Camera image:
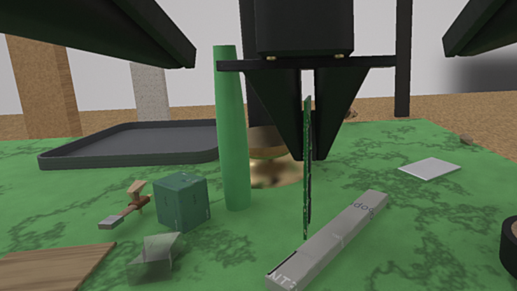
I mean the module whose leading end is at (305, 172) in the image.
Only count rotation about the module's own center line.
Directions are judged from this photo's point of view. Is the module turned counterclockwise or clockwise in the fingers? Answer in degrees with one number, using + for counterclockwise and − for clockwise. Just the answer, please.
-2

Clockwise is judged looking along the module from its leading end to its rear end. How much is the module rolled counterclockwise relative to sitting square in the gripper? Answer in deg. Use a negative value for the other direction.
-2
